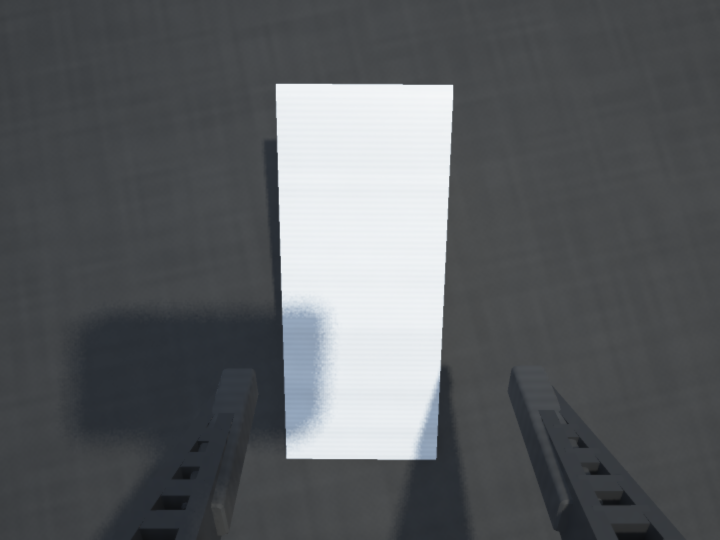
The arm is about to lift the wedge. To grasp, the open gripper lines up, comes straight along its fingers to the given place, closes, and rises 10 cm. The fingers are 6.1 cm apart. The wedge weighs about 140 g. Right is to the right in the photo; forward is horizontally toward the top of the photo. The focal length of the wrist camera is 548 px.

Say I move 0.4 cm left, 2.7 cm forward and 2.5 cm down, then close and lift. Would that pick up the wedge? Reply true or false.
false

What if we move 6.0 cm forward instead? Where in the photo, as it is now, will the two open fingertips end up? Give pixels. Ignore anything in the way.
(263, 146) and (499, 144)

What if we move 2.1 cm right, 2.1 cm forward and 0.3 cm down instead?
(344, 297) and (584, 294)

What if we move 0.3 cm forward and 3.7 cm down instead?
(279, 367) and (476, 365)

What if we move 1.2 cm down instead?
(265, 379) and (496, 377)

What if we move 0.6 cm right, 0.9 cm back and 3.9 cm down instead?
(297, 404) and (494, 402)

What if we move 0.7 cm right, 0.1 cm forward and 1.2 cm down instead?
(291, 374) and (523, 372)
